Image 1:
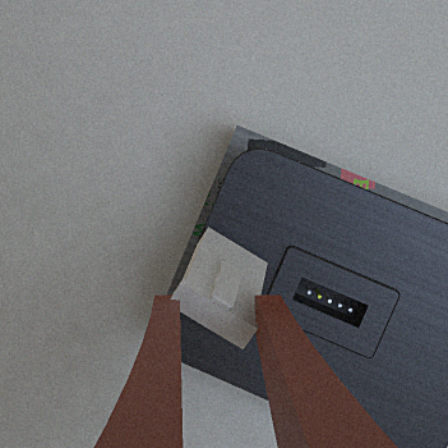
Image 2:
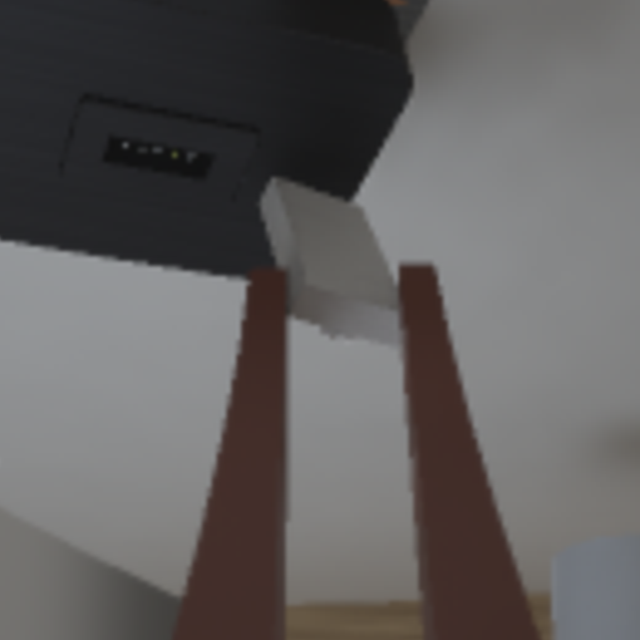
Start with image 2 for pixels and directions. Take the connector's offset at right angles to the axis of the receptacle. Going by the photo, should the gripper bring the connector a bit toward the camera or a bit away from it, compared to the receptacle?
A bit toward the camera, 10.5 mm.

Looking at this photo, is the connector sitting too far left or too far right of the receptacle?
It's sitting too far right.

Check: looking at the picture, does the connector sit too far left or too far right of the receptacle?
Too far right

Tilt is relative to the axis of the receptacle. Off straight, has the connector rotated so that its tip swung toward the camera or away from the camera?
Away from the camera

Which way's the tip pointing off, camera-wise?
Away from the camera.

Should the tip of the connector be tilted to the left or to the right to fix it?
The tip should be tilted to the right.

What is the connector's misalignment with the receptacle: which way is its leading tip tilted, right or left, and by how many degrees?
Left, 5 degrees

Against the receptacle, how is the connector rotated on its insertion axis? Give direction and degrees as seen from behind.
Clockwise 9°

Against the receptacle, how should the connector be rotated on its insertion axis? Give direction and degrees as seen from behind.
Anticlockwise 9°

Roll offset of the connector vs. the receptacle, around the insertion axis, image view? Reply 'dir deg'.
cw 9

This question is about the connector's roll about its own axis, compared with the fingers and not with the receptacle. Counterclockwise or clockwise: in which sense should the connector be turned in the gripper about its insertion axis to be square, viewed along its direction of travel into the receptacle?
Counterclockwise
